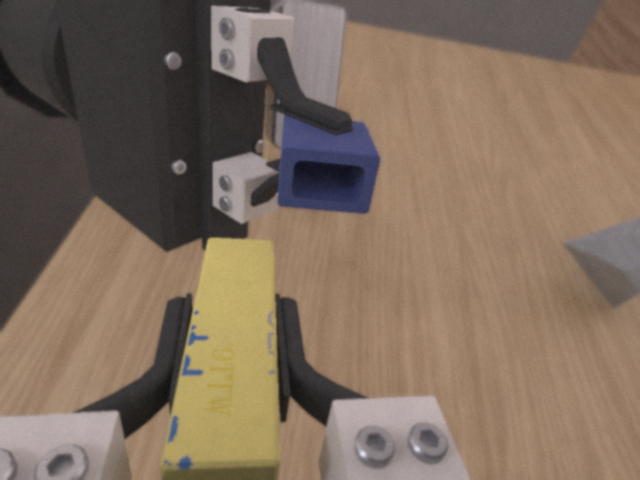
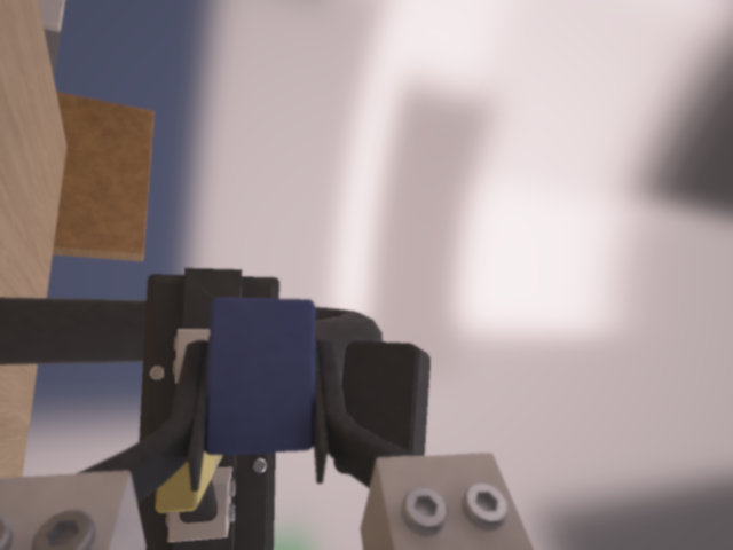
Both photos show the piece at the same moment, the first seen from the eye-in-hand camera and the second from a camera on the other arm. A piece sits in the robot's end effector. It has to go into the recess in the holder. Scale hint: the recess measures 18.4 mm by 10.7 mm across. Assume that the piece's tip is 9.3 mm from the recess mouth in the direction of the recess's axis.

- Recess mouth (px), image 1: (327, 182)
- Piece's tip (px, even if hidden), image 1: (240, 252)
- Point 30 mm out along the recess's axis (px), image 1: (338, 248)
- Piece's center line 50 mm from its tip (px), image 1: (225, 431)
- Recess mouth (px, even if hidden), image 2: (262, 374)
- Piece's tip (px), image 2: (177, 473)
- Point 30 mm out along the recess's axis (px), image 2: (262, 375)
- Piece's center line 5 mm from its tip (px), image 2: (182, 467)
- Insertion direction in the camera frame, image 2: [0.21, -0.20, -0.96]
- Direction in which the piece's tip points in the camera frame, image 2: [0.18, -0.15, -0.97]
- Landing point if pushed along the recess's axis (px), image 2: (170, 481)
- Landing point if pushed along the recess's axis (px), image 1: (244, 232)

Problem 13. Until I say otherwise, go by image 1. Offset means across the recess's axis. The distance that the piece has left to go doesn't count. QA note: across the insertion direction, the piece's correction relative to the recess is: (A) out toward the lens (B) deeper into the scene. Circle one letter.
A

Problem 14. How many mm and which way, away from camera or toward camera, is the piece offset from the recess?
16.2 mm away from the camera.

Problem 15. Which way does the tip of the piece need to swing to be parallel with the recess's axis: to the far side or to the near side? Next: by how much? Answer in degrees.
Near side, 1°

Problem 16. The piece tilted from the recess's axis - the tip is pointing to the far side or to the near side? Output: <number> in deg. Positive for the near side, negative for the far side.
-1

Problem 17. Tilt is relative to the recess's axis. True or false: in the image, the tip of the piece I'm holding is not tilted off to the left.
False

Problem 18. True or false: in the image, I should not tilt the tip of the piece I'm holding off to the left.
True

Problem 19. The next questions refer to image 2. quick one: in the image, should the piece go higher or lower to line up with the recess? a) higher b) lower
a

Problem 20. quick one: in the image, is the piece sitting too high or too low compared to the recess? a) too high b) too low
b
